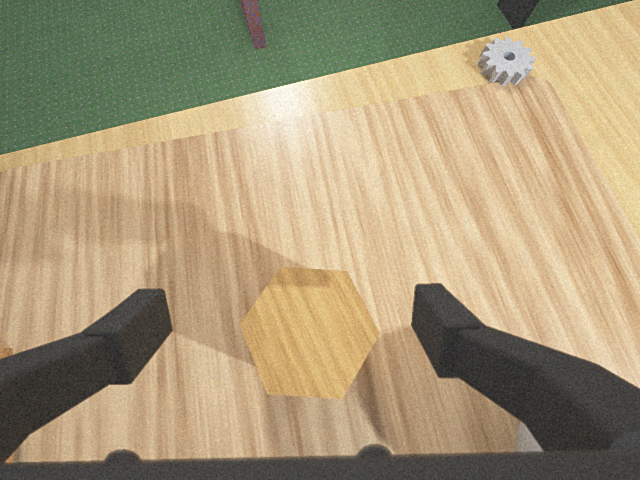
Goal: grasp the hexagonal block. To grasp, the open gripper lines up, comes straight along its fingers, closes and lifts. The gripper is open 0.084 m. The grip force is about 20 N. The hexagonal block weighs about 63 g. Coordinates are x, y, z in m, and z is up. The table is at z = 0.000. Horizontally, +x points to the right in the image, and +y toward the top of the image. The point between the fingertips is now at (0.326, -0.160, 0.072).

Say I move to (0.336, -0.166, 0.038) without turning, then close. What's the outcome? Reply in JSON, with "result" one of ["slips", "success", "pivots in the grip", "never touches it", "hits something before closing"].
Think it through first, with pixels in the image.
Open fingertips: (226, 328) and (412, 324)
Their height above the table: 0.038 m
Way in: clear.
The fingers overlap it by 0.012 m from their tips.
Width at the pads: 0.060 m
Once gripped, the pads press on it head-on.
Weight: about 63 g
Center of mass: (311, 328)
The pads can hold that.
Answer: {"result": "success"}

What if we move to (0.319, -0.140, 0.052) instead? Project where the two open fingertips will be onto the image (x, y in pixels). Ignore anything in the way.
(182, 266) and (377, 262)

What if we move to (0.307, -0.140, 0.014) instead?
(193, 279) and (344, 276)
